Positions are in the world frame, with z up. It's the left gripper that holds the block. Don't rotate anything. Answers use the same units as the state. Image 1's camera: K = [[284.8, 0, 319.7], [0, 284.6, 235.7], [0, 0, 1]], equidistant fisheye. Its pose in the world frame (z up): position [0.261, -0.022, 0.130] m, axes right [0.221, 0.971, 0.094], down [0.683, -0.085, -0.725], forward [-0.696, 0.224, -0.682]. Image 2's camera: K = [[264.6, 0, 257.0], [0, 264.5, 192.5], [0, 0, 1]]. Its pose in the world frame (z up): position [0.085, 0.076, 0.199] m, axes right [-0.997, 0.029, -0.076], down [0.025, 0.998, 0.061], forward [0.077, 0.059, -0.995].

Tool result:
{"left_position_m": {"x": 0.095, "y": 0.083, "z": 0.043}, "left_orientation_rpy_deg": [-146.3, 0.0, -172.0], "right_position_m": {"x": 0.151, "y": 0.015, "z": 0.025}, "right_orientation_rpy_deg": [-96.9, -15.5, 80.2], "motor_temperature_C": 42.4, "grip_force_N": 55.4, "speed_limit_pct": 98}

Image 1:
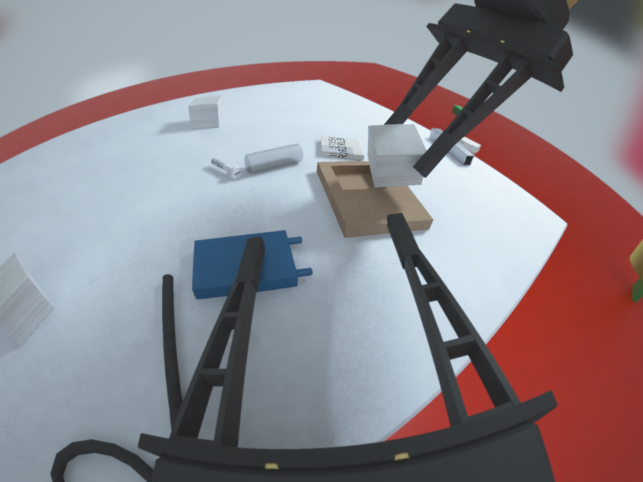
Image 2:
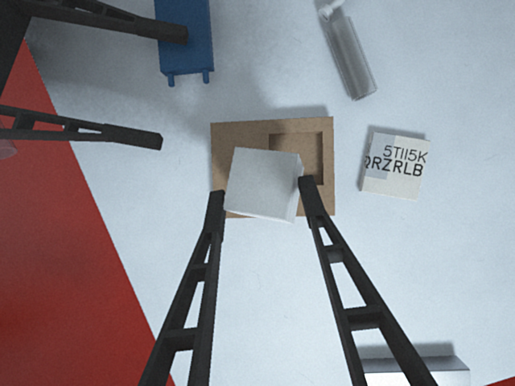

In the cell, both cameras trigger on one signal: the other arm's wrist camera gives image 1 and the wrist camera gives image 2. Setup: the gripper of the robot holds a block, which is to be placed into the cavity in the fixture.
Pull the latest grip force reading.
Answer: 55.4 N

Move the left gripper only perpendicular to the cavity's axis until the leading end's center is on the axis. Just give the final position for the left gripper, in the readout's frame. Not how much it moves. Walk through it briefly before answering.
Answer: Now at {"x": 0.095, "y": 0.083, "z": 0.043}
Move by {"x": -0.017, "y": -0.021, "z": 0.000}
x: 0.095 - 0.017 = 0.078
y: 0.083 - 0.021 = 0.062
z: 0.043 + 0.000 = 0.043
So: {"x": 0.078, "y": 0.062, "z": 0.043}
